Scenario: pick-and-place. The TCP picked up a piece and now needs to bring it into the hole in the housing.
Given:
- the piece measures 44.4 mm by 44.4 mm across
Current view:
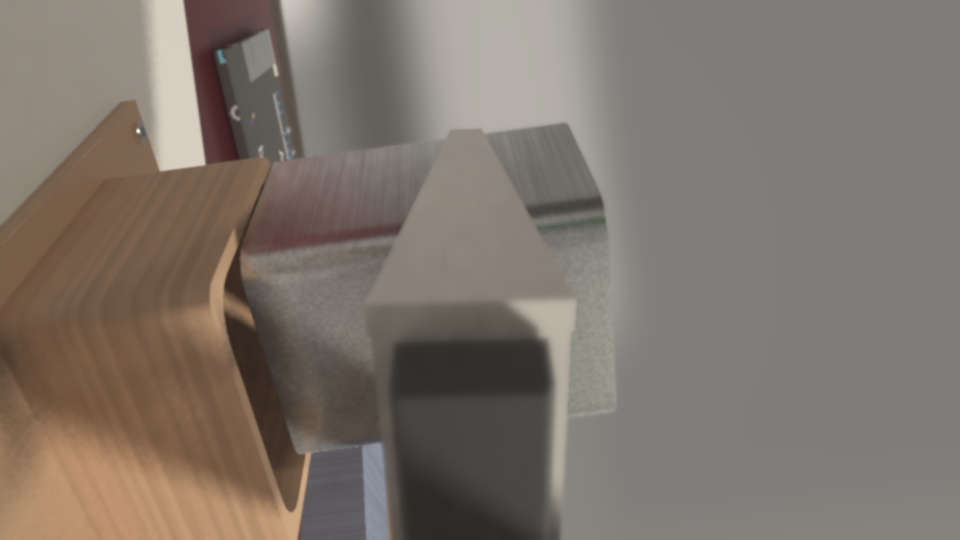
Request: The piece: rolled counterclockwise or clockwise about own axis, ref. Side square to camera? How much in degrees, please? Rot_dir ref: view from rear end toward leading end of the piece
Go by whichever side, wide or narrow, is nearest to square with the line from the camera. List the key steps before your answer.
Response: Across its leading end, its midline runs from (257, 199) to (312, 392)
Square to the camera, that would run from (271, 189) to (302, 416)
So it's rolled about 31° counterclockwise
Answer: counterclockwise, 31°

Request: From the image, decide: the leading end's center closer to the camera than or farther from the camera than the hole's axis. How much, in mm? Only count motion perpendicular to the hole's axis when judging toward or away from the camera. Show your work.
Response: Leading end at (286, 302), hole at (279, 340)
Gap along the axis ≈ 0.2 mm
Pushed straight in, it lands at (285, 302)
Its miss has a component of 10.9 px farther from the camera
Scale that way ≈ 1.32 px/mm
Offset = 10.9 / 1.32 = 8.3 mm
Answer: farther, 8.3 mm

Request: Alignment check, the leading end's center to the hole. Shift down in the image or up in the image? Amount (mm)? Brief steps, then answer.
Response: Leading end at (286, 302), hole at (279, 340)
Gap along the axis ≈ 0.2 mm
Pushed straight in, it lands at (285, 302)
Its miss has a component of 36.4 px up in the image
Scale that way ≈ 5.32 px/mm
Offset = 36.4 / 5.32 = 6.8 mm
Answer: down, 6.8 mm
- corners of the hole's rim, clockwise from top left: (267, 169), (320, 365), (292, 531), (215, 301)
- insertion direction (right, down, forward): [-0.99, 0.13, 0.00]
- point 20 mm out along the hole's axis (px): (388, 325)
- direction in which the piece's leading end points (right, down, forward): [-0.99, 0.13, 0.00]
